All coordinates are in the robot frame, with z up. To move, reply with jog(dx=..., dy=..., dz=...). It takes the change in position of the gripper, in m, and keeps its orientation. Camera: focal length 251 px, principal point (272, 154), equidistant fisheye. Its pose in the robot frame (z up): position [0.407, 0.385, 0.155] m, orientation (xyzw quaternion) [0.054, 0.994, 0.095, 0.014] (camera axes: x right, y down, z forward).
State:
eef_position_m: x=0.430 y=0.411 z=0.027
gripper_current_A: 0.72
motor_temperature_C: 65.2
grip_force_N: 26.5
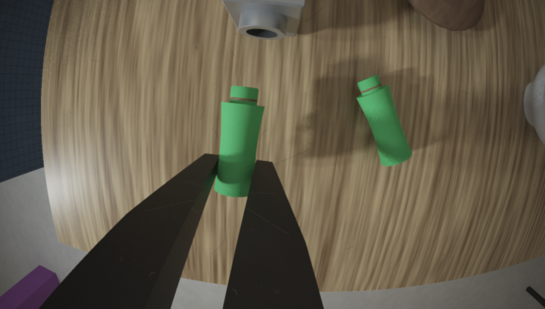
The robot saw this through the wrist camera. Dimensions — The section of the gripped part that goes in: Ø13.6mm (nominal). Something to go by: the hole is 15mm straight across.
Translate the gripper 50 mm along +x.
jog(dx=0.050, dy=0.000, dz=0.000)
